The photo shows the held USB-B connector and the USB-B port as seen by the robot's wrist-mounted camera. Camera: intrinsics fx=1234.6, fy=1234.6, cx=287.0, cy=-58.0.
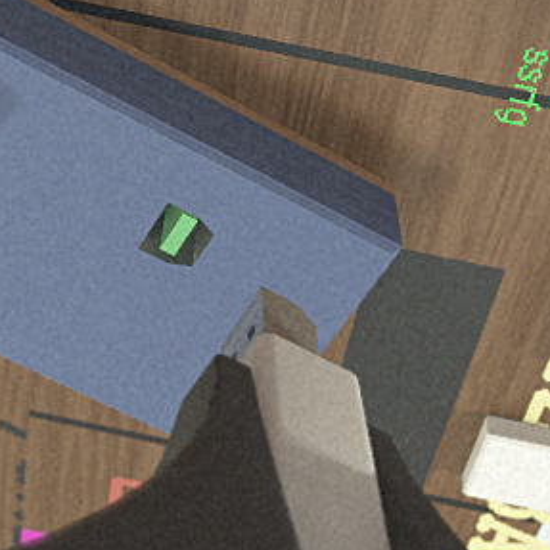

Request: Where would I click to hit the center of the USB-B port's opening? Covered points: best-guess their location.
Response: [178, 238]
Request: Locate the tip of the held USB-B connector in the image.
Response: [271, 329]
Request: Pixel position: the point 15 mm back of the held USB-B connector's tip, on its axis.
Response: [279, 422]
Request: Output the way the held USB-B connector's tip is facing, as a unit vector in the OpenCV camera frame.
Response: [-0.06, -0.27, 0.96]
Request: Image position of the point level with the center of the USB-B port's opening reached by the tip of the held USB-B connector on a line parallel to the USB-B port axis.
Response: [273, 153]
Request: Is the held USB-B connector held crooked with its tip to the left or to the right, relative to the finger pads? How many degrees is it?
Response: 0 degrees
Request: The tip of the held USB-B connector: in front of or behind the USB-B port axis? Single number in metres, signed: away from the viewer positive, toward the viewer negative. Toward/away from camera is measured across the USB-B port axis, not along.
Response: -0.0140
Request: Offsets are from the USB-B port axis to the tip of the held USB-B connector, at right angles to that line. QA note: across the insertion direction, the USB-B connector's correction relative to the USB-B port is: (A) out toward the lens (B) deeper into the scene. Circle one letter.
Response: B
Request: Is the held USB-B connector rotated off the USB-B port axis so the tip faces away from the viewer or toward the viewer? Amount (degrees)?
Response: 6 degrees away
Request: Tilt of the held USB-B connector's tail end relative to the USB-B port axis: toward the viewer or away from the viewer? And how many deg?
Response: 6 degrees toward
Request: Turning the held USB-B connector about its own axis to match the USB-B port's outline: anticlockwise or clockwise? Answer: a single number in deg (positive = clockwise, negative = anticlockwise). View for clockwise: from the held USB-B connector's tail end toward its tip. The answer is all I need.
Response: 0
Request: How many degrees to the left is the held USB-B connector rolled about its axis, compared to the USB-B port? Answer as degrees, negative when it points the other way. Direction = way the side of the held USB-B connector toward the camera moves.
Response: 0
